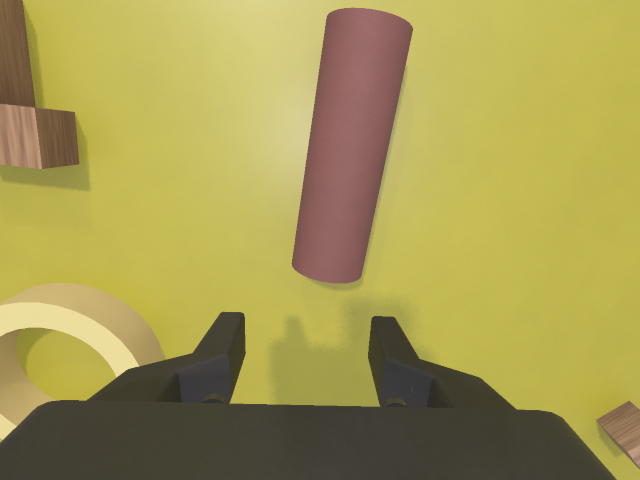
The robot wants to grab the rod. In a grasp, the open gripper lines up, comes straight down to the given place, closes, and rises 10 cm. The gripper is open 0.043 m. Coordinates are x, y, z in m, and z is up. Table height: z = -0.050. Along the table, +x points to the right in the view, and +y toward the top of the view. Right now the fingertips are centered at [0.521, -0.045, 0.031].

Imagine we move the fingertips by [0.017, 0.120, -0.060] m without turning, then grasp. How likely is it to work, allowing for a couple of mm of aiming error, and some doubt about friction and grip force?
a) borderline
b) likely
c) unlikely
c

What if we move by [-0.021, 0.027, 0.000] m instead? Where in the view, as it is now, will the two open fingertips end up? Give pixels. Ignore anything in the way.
[173, 261] and [307, 265]

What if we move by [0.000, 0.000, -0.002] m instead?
[246, 332] and [368, 335]

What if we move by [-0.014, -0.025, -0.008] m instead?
[217, 378] and [328, 381]
